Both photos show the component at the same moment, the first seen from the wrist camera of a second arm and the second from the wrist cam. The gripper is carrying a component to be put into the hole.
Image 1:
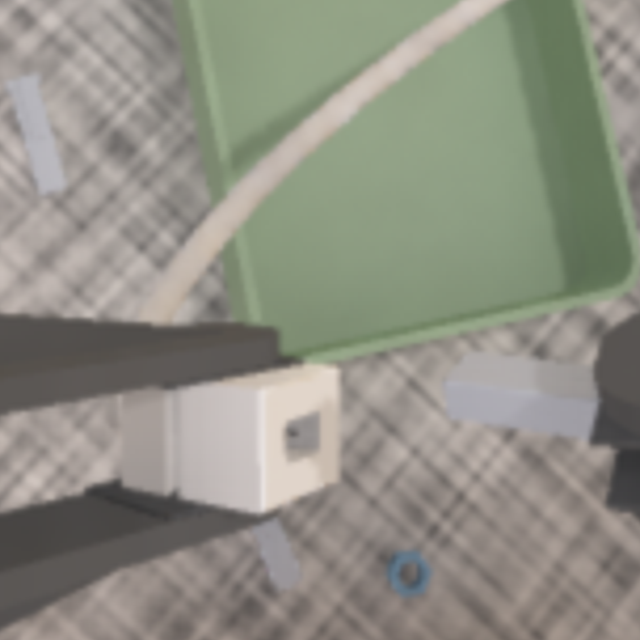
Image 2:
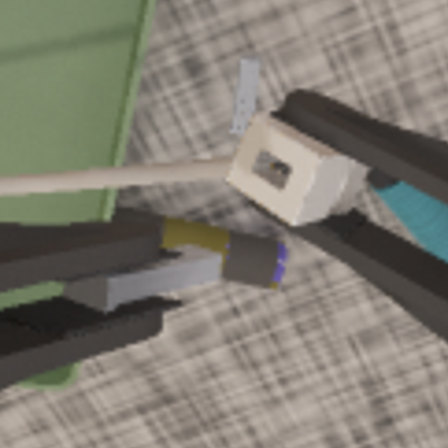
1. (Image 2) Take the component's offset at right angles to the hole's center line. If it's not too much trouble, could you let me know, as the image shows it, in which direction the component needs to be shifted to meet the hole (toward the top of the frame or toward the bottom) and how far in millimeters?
Toward the top of the frame, 13.0 mm

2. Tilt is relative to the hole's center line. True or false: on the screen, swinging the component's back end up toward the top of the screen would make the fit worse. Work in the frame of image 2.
True

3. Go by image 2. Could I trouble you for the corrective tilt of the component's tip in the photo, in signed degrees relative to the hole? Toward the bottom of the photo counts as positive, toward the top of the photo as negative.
-2°

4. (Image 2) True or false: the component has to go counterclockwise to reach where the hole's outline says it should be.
False.

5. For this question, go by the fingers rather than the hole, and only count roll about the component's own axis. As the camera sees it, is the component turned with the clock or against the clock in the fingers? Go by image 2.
with
